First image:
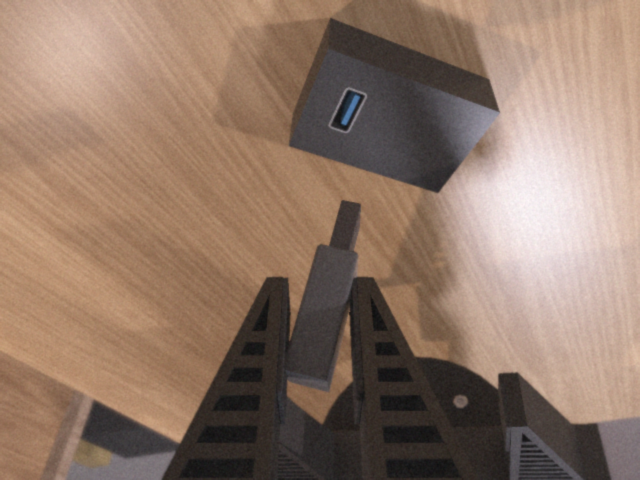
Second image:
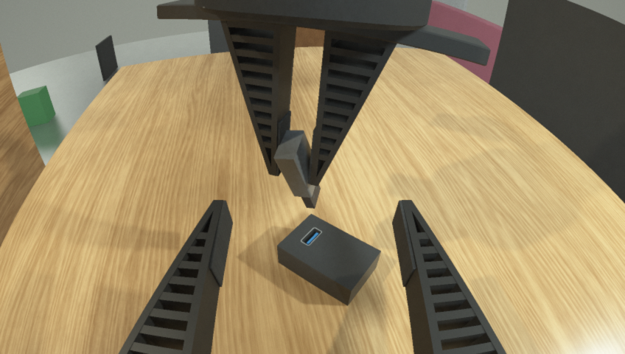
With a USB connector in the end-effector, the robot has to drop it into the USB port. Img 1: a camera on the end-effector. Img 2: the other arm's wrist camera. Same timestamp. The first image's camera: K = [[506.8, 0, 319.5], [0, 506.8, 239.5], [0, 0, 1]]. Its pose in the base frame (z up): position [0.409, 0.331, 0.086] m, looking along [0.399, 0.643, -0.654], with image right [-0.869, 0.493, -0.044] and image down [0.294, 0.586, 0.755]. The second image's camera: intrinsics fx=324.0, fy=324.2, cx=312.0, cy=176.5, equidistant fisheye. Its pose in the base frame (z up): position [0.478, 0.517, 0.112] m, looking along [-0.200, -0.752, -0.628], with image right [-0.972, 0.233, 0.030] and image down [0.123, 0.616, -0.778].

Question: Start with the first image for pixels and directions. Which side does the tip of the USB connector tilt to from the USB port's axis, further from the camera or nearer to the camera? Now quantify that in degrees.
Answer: nearer, 16 degrees
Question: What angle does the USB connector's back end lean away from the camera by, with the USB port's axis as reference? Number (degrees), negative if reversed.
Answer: 16
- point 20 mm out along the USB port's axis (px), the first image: [346, 160]
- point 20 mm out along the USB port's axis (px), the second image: [312, 211]
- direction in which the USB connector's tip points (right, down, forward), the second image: [0.25, 0.60, 0.76]
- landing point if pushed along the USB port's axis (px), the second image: [311, 242]
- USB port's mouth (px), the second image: [311, 236]
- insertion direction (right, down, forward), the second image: [-0.03, 0.78, 0.63]
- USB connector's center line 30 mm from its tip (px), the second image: [295, 158]
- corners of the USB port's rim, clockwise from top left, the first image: [347, 88], [365, 95], [347, 132], [329, 126]
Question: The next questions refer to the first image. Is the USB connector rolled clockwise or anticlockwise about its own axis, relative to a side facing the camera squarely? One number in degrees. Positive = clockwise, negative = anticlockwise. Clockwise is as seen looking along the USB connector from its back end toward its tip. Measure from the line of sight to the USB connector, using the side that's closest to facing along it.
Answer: -6
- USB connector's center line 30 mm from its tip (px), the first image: [317, 339]
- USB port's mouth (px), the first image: [347, 111]
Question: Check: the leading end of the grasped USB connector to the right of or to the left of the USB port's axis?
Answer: right
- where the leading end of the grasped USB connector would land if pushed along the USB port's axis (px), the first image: [351, 124]
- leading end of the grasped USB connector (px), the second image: [313, 198]
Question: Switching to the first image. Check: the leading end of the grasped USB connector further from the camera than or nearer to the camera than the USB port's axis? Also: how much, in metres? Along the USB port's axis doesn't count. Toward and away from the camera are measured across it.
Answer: further, 0.004 m
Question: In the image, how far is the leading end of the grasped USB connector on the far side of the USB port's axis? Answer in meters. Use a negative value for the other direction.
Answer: 0.004
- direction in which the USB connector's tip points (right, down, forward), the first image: [0.25, -0.88, 0.39]
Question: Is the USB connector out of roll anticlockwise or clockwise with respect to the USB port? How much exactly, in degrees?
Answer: anticlockwise, 20 degrees
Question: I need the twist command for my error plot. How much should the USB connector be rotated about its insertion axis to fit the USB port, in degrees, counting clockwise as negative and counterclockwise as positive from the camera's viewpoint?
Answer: -20°
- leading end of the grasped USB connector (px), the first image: [351, 213]
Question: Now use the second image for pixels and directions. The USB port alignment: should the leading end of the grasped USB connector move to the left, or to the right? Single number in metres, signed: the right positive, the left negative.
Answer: 0.000
